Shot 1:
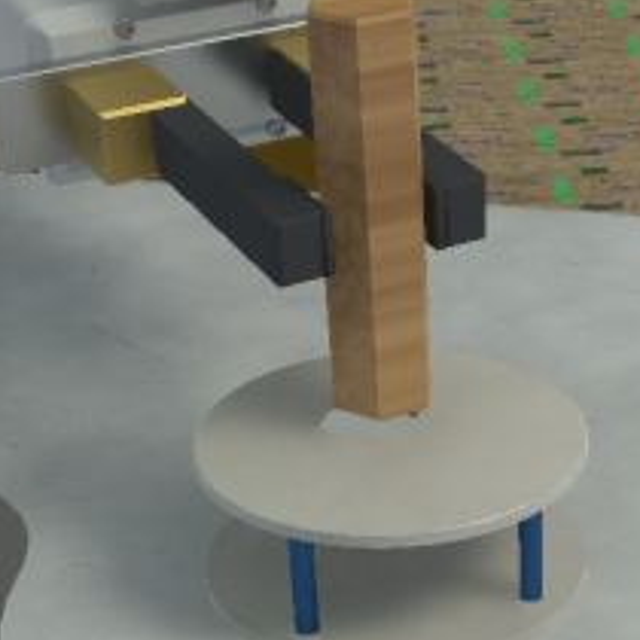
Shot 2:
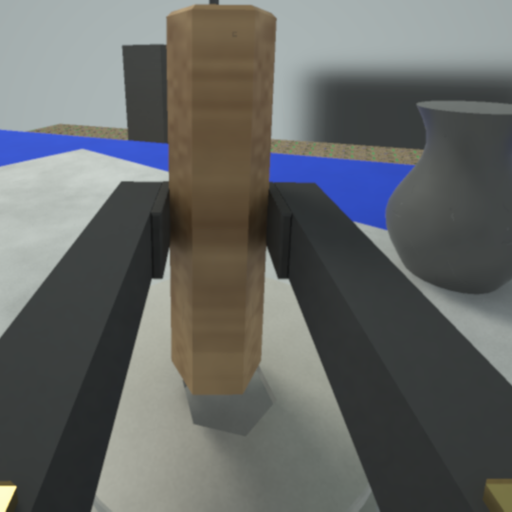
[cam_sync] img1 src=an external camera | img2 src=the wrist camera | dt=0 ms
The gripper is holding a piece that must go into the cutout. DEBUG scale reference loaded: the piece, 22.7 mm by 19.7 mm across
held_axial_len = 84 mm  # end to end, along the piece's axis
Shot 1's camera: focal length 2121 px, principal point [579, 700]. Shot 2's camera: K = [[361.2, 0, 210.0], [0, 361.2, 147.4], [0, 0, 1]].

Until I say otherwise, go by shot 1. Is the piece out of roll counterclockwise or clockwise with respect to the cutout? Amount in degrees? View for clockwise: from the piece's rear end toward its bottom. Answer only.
14° counterclockwise

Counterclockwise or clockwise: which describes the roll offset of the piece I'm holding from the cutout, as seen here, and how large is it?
Counterclockwise, 14°.

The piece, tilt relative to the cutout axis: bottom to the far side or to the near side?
Far side

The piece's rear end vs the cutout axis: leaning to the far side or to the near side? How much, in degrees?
2° to the near side

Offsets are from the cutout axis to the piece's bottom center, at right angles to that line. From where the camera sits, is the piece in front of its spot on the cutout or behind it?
in front

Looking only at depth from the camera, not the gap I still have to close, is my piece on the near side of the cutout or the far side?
It's on the near side.
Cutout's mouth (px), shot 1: [366, 415]
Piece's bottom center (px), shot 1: [383, 397]
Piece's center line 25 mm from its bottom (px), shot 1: [377, 289]
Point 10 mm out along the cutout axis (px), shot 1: [363, 373]
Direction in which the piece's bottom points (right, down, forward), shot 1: [-0.01, 0.80, 0.60]
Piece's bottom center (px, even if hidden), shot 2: [216, 363]
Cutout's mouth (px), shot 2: [228, 389]
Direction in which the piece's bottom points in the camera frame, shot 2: [-0.01, 0.98, 0.21]
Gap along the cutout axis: 0.50 cm
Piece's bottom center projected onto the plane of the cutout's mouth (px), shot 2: [216, 379]
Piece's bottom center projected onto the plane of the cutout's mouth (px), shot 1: [384, 418]
